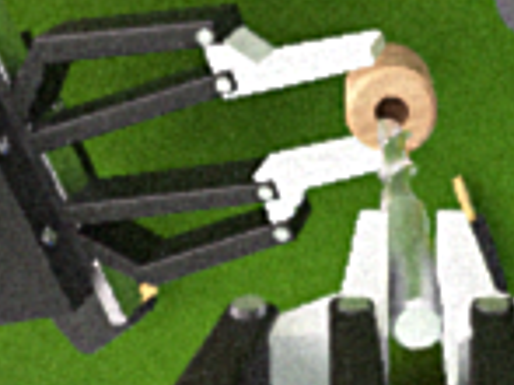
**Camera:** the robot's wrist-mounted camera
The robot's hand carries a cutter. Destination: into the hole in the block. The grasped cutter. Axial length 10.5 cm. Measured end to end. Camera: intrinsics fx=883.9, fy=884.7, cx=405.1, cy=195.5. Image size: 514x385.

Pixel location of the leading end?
(393,129)
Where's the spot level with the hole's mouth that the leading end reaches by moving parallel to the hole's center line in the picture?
(392,121)
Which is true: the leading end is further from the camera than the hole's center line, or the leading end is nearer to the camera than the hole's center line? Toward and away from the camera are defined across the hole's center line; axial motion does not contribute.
Further
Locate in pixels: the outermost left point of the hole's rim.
(374,114)
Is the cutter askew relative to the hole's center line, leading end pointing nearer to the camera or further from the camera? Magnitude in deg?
0 degrees
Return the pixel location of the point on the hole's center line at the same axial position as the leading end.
(392,120)
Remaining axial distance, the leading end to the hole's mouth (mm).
Hard to tell from this far: about 0 to 17 mm. A closer look would settle it.
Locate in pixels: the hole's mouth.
(391,112)
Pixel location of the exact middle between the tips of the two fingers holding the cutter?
(412,254)
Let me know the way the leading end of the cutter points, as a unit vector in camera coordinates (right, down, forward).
[-0.05, -0.39, 0.92]
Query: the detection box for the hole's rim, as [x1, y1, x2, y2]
[374, 95, 409, 129]
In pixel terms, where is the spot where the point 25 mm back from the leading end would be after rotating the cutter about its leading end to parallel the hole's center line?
(397,161)
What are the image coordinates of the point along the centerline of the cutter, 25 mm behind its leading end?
(397,161)
